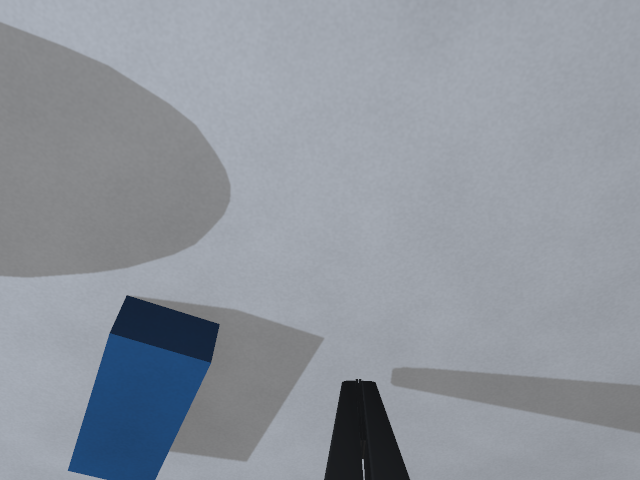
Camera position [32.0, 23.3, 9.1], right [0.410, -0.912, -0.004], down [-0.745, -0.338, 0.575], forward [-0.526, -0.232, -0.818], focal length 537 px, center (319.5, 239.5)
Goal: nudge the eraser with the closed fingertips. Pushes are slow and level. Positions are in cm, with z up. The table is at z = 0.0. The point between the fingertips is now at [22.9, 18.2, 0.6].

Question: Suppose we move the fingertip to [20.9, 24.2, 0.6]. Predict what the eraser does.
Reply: It slides, and turns counterclockwise by about 50° (seen from above).
